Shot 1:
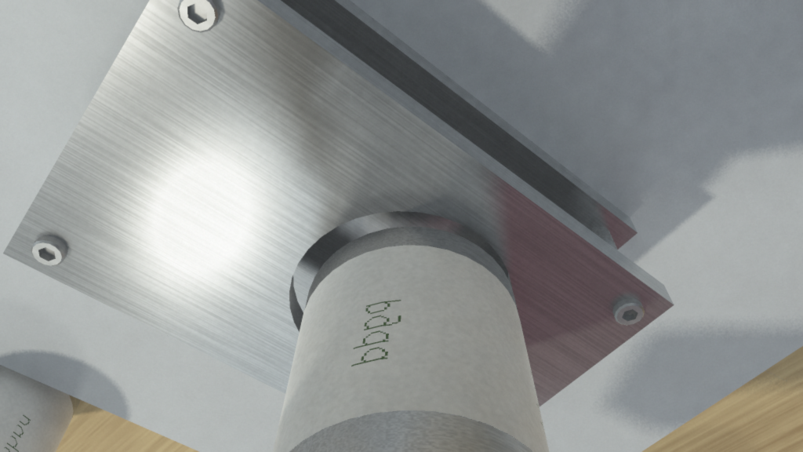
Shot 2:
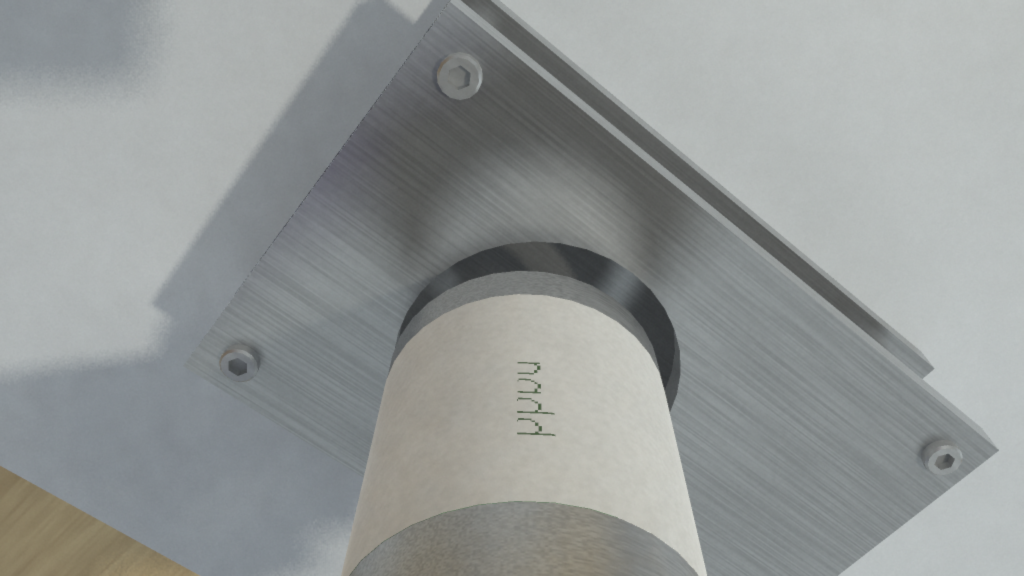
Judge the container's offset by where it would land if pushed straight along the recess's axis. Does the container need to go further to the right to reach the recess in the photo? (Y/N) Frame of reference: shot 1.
N
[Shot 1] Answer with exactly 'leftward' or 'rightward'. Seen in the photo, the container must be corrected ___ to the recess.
leftward
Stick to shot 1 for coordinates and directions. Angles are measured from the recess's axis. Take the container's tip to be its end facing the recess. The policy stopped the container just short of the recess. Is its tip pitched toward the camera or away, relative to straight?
Its tip is pitched away from the camera.
